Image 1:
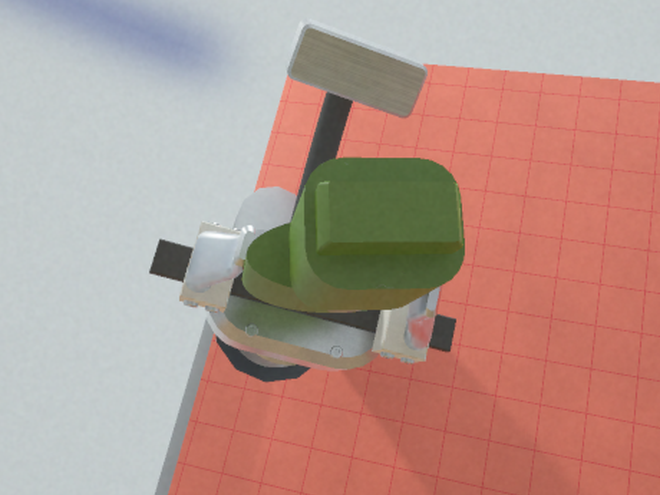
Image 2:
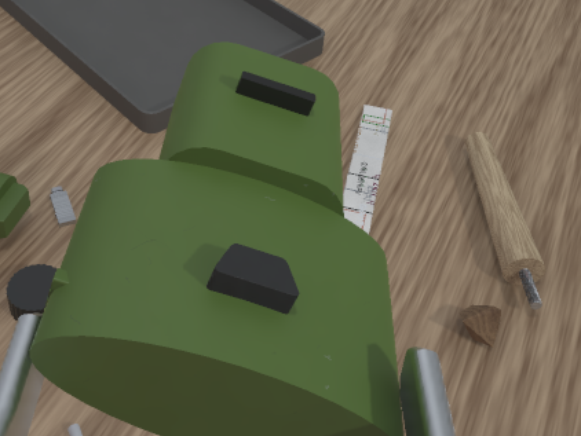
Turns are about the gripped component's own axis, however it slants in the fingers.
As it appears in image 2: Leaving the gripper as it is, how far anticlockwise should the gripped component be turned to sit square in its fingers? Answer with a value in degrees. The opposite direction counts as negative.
15
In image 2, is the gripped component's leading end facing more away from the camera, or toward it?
Away
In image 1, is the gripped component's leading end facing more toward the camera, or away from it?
Toward
